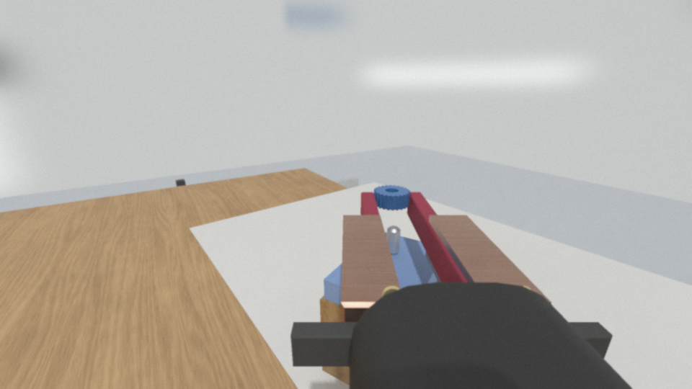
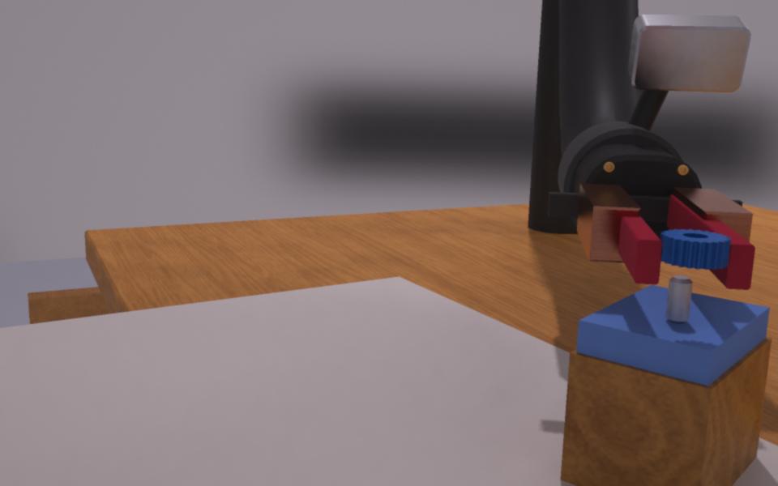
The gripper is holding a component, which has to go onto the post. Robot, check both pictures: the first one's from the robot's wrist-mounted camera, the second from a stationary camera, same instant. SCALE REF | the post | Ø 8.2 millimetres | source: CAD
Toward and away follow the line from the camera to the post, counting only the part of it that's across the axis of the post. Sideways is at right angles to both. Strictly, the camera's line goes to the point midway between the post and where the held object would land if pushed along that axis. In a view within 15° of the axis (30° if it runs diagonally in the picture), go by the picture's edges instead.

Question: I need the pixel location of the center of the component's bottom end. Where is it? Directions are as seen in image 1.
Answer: (391, 203)

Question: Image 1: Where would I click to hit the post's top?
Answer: (393, 227)

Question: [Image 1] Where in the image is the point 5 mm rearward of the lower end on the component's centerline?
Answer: (391, 196)

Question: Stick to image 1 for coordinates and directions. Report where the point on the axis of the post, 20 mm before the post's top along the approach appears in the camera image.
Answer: (395, 196)

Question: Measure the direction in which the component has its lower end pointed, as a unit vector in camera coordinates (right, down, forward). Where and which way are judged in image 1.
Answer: [0.00, 0.94, 0.33]

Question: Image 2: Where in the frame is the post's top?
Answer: (681, 277)

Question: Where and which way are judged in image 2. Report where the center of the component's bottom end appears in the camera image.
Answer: (692, 261)

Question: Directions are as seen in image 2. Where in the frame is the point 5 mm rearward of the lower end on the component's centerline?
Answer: (694, 247)

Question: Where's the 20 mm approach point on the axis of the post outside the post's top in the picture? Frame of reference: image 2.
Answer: (686, 224)

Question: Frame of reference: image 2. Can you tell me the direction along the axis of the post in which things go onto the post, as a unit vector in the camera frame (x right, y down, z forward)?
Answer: [-0.02, 0.98, 0.22]

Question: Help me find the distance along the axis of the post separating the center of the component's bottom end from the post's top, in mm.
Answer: 9.5 mm

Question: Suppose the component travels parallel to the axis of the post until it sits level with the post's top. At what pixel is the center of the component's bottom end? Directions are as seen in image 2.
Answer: (689, 288)

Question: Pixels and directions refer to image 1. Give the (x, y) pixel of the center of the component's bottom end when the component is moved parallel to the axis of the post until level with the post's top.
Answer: (390, 217)

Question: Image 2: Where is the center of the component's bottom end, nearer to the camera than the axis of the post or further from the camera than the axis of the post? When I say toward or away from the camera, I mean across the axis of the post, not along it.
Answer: Nearer

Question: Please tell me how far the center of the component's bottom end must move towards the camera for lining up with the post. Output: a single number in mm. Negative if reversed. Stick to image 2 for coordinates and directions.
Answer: -14.6

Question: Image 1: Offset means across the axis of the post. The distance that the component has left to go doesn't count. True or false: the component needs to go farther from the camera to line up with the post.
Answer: False

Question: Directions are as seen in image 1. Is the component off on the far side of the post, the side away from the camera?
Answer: Yes
